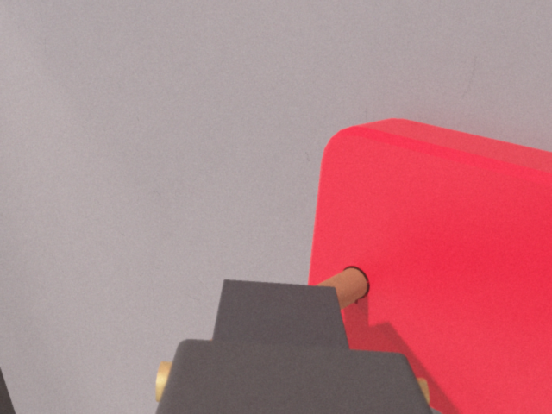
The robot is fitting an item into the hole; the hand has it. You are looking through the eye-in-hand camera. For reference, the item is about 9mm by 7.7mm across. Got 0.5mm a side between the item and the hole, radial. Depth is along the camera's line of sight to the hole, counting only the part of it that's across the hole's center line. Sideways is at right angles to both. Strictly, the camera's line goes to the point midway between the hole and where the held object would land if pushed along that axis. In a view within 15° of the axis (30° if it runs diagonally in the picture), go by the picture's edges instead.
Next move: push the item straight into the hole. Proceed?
Yes. It's lined up and straight, so slide it straight in.
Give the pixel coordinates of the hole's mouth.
[355, 282]
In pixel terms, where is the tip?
[354, 282]
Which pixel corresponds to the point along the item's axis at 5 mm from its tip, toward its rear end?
[343, 288]
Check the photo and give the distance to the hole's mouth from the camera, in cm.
14.2 cm
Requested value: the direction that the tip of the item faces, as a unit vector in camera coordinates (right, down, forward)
[0.67, -0.22, 0.71]
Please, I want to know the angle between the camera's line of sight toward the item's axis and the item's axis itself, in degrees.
41
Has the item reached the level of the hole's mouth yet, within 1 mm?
yes
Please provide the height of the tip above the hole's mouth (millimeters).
0.2
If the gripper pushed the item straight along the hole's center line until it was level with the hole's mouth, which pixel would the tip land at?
[355, 282]
